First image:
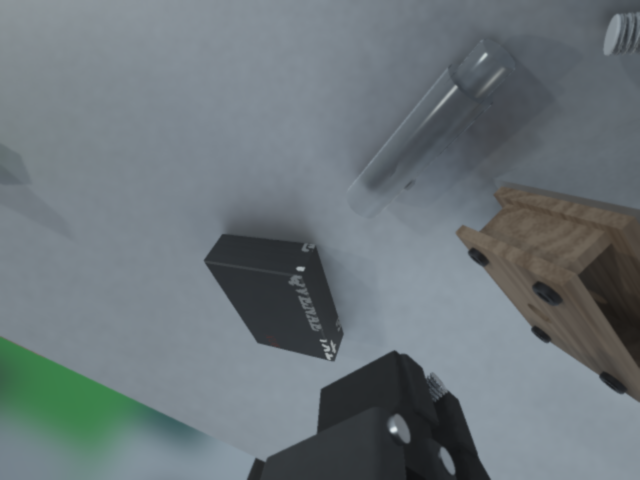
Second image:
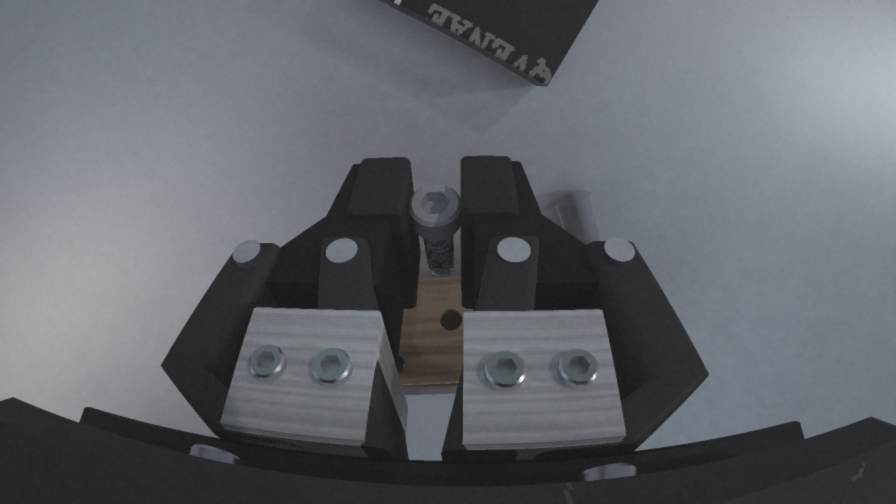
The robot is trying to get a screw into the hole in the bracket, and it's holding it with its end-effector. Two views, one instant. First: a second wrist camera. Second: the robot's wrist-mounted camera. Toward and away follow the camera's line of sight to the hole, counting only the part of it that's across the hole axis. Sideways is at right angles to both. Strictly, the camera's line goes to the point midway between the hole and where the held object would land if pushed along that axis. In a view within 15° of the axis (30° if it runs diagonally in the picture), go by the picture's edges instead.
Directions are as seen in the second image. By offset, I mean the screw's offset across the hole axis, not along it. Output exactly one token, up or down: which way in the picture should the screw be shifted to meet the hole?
down
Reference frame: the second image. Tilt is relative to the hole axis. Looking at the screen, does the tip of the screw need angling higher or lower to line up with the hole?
Higher
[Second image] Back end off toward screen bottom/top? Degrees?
Toward screen top, 7°
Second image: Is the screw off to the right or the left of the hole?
It's off to the left.
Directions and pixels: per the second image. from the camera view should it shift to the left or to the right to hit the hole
to the right
